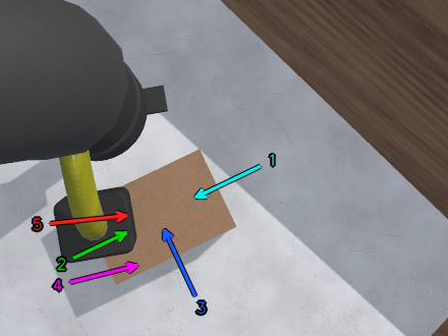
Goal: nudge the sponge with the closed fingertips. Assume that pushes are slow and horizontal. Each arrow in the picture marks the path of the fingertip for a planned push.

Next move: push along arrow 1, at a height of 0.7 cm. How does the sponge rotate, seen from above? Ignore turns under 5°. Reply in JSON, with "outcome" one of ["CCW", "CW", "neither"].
{"outcome": "neither"}
